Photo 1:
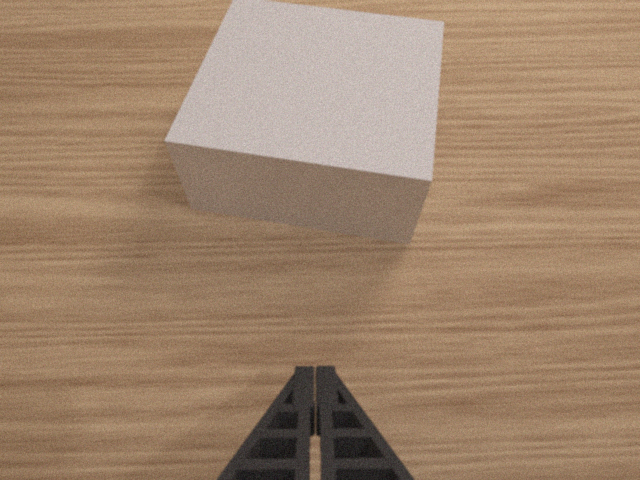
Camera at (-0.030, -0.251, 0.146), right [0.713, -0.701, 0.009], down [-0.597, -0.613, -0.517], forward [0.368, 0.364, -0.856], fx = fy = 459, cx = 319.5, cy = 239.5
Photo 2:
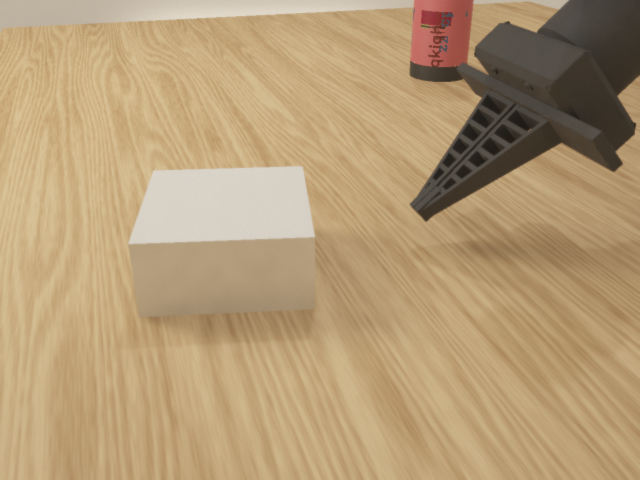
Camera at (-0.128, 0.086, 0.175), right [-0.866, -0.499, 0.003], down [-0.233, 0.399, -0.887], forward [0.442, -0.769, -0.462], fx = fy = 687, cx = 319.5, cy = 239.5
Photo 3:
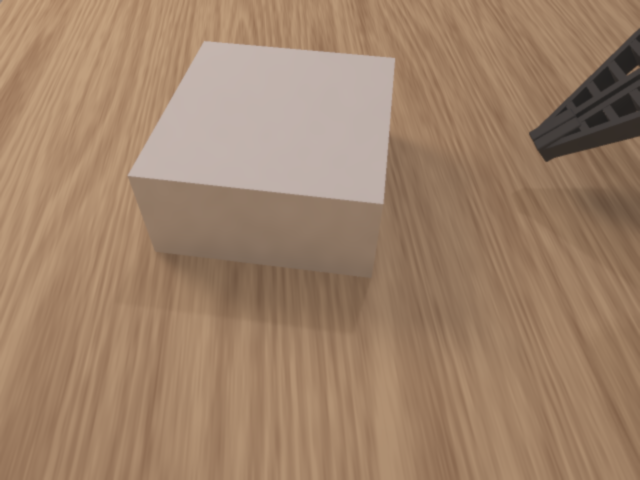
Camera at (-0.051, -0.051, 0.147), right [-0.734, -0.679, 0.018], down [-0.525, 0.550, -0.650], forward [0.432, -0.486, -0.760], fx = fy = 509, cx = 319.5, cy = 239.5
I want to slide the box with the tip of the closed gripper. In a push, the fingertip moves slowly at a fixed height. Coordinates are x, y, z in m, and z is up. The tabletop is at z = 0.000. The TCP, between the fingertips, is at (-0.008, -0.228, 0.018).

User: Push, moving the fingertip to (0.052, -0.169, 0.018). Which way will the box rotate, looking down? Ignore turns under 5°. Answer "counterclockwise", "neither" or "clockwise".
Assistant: neither

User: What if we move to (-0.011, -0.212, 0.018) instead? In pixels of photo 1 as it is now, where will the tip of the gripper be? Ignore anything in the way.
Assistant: (266, 346)

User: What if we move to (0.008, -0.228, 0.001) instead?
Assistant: (350, 359)

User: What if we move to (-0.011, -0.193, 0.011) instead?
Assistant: (230, 311)

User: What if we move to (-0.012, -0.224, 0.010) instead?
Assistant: (295, 387)

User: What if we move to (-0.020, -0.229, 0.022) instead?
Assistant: (281, 411)

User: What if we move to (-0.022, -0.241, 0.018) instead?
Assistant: (310, 457)

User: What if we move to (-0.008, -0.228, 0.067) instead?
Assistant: (314, 312)
